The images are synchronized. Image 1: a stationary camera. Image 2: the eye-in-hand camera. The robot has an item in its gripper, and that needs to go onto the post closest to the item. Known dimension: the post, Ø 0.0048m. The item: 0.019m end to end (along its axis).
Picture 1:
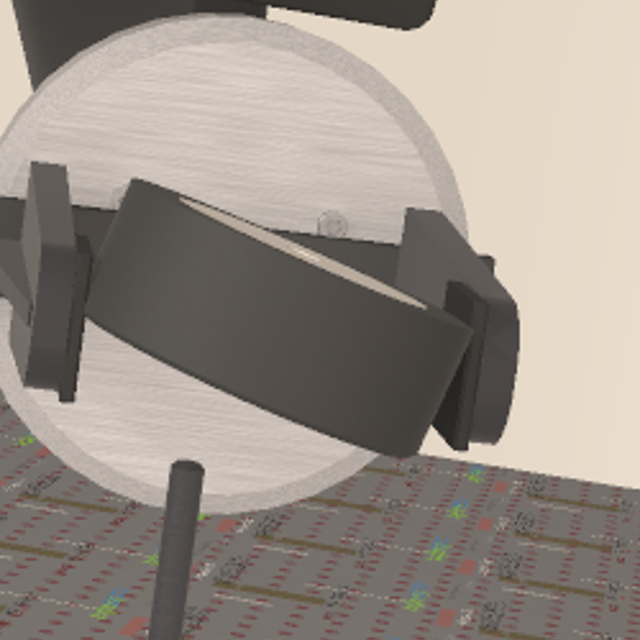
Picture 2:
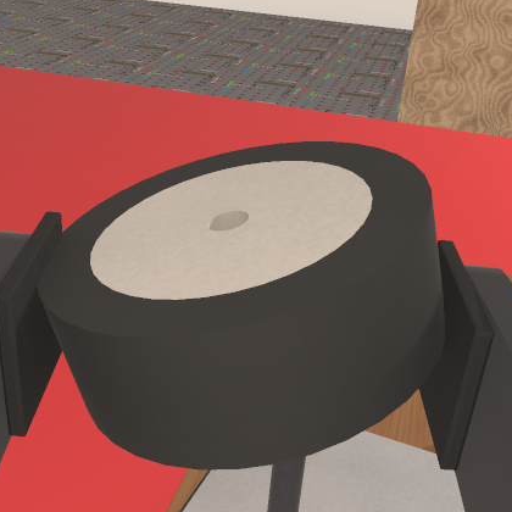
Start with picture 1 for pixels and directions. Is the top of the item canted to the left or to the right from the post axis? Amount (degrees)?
Right, 16 degrees

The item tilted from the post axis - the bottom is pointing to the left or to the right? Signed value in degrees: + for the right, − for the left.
-16

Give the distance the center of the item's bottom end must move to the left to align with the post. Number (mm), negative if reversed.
+6.0

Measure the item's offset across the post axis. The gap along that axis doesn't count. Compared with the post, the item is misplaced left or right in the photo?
Right

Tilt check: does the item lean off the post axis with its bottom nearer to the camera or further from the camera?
Nearer

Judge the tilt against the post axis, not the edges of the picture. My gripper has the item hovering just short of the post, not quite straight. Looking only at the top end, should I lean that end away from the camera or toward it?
Toward the camera.

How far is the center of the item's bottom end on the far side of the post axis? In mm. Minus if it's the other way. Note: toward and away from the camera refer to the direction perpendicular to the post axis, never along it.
-3.0

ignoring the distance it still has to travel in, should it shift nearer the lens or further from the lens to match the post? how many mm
further from the lens, 3.0 mm

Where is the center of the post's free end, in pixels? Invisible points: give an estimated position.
(188, 462)

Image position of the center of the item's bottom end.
(244, 381)

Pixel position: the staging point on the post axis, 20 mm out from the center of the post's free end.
(208, 319)

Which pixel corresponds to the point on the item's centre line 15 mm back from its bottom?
(289, 281)

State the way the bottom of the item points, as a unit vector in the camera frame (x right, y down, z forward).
[-0.40, 0.91, 0.12]

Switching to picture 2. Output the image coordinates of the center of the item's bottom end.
(260, 342)

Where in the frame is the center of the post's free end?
(292, 432)

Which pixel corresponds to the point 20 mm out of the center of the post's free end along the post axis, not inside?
(307, 313)

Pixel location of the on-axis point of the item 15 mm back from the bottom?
(235, 249)

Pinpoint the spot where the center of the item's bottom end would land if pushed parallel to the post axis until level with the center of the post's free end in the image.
(253, 413)

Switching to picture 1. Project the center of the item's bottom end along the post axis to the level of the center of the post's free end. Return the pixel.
(231, 472)
